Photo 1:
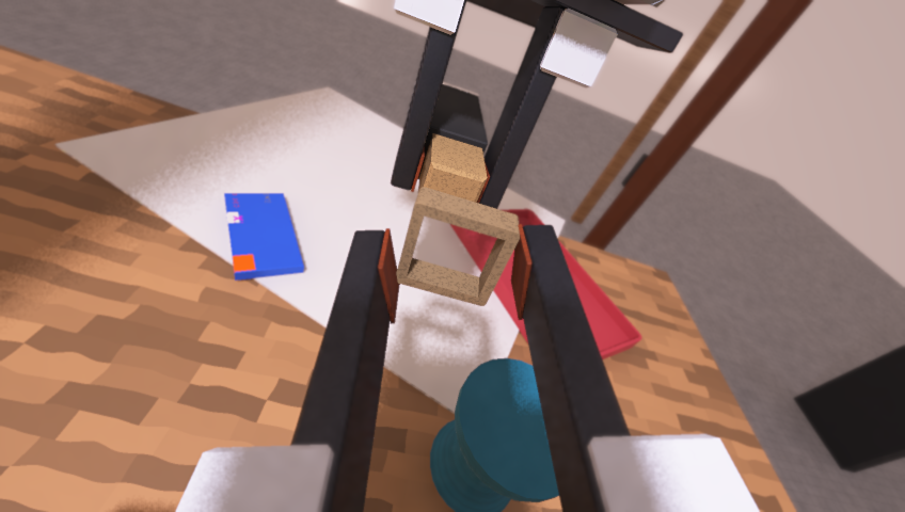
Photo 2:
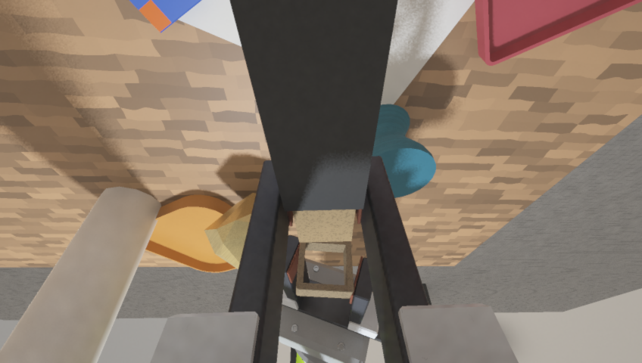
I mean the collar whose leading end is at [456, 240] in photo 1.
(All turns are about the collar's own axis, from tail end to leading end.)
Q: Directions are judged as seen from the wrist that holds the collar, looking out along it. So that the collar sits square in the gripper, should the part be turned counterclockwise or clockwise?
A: counterclockwise

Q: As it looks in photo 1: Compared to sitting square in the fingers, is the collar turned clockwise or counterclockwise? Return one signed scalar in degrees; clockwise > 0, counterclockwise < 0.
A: +18

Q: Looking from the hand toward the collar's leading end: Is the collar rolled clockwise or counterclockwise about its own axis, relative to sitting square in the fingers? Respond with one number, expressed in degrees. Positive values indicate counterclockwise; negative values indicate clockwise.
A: -18

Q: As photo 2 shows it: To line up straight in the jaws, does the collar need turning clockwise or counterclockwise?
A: clockwise
